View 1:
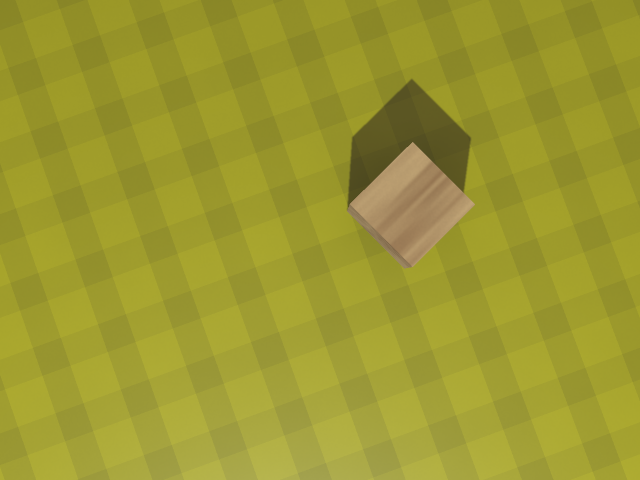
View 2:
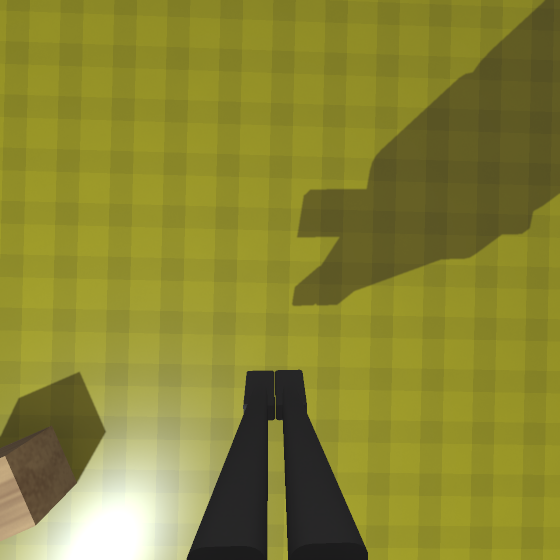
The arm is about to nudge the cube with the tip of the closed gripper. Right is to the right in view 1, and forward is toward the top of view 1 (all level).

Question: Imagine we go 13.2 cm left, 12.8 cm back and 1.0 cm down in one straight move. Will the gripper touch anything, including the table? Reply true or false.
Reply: true
